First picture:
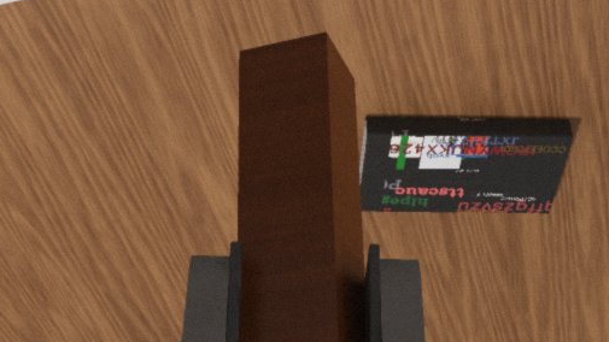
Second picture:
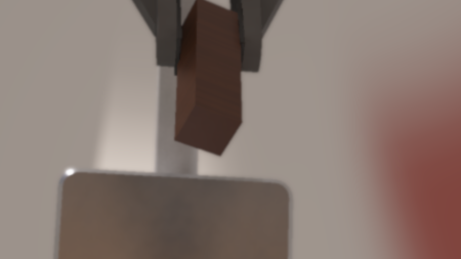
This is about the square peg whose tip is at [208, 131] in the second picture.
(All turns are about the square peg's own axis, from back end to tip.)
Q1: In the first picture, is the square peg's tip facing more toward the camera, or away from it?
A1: away
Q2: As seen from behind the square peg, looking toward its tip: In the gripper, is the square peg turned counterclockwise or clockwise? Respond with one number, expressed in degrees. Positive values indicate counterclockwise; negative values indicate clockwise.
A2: 20
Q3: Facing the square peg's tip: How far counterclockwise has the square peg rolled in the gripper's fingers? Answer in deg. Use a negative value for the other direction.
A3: -20
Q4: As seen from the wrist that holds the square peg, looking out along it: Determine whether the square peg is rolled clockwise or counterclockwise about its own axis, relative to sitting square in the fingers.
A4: counterclockwise
